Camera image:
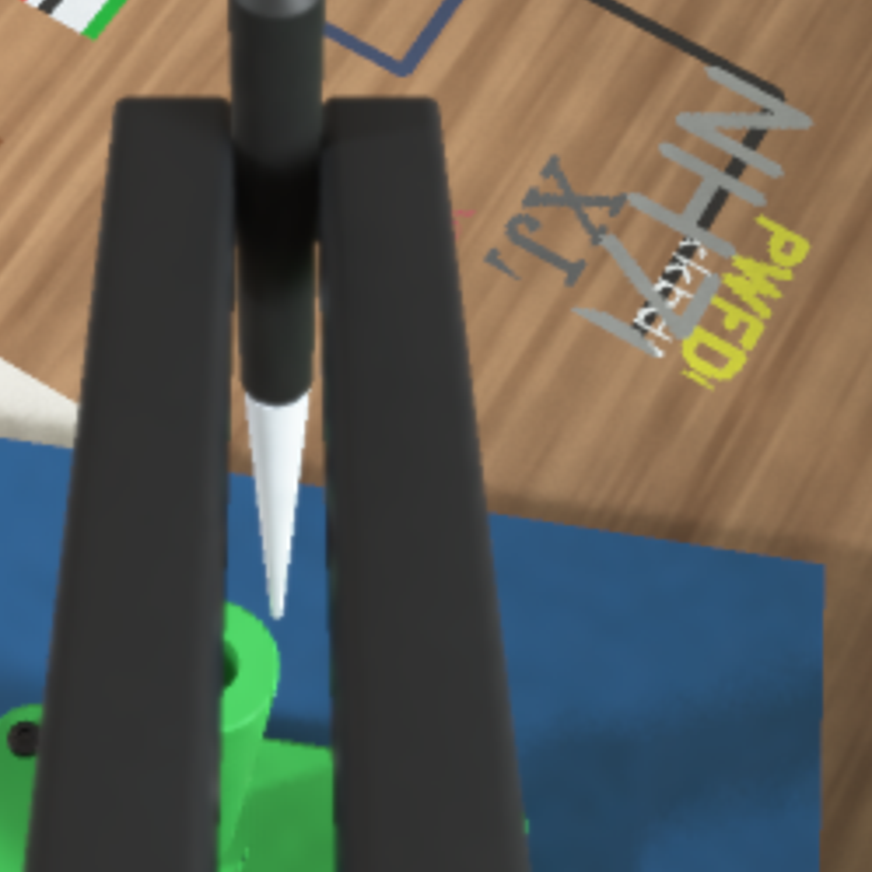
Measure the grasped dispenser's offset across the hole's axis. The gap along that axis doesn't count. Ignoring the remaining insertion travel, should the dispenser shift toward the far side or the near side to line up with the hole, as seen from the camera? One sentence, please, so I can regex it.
It should shift toward the near side.
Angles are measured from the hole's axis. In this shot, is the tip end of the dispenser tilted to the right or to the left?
It's tilted to the right.
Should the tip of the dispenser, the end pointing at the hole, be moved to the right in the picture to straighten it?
No
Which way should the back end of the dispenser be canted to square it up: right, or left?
It should be canted right.
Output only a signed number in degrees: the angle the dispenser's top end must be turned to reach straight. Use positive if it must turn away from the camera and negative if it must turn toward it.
2
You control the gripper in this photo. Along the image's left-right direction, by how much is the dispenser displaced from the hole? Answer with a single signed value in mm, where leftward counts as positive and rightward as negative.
-5 mm
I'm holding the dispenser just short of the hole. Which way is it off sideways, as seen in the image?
Right.
